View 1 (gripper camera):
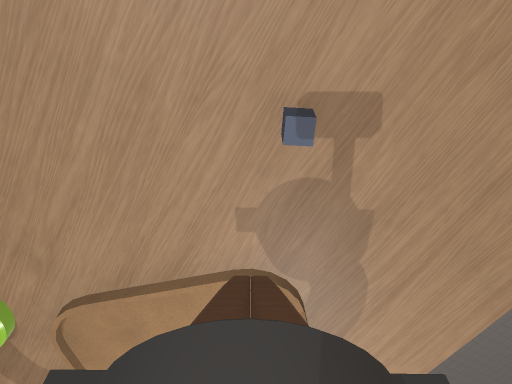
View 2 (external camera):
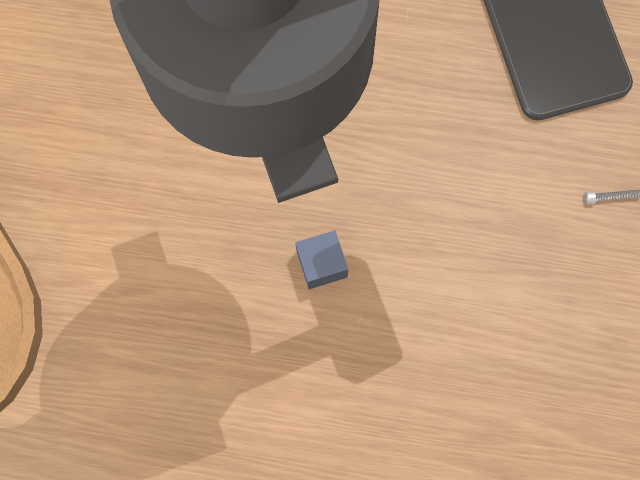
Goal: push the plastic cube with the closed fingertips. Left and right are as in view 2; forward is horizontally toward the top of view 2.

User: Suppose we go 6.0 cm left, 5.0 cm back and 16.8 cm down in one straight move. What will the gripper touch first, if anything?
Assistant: Nothing
